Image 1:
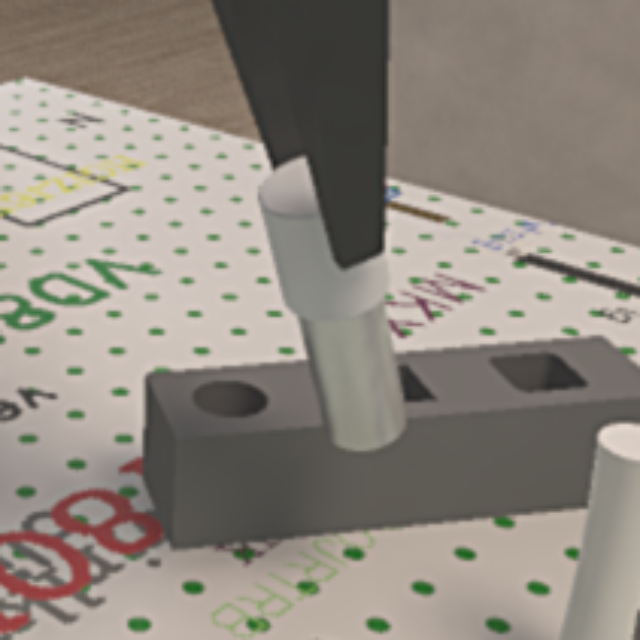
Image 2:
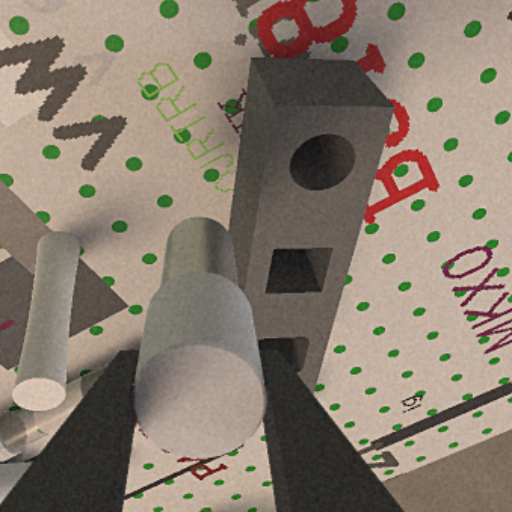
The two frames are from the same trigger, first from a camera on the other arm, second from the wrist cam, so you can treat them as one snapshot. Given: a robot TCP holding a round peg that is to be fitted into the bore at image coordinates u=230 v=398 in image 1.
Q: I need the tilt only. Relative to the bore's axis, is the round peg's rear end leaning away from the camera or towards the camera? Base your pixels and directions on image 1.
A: towards

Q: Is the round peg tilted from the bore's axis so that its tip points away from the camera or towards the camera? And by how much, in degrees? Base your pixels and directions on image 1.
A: 14° away

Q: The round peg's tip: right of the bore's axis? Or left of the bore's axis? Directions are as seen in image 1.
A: right

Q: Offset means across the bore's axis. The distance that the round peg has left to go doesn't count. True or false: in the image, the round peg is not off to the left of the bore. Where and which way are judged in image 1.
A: True

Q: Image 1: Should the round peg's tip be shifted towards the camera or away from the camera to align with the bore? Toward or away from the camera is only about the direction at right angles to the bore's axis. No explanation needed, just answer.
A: away

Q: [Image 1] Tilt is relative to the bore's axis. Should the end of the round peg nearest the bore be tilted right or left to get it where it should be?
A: left

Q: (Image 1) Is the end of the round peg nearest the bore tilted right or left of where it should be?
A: right

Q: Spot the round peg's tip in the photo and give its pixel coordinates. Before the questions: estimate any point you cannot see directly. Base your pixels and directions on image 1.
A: (365, 424)

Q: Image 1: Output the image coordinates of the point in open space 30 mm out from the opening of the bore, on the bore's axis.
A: (237, 281)

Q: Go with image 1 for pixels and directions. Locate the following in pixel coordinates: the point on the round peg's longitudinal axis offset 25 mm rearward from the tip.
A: (346, 334)

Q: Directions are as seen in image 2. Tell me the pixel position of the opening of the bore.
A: (322, 163)

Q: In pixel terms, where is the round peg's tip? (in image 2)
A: (199, 246)

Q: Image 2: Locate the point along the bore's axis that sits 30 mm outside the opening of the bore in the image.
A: (363, 237)

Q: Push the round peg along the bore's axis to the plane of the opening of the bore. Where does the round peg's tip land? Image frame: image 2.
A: (195, 223)

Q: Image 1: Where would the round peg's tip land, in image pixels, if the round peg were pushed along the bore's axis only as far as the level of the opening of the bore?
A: (361, 464)

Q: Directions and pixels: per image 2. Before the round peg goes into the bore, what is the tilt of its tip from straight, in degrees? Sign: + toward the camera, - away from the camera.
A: -20°
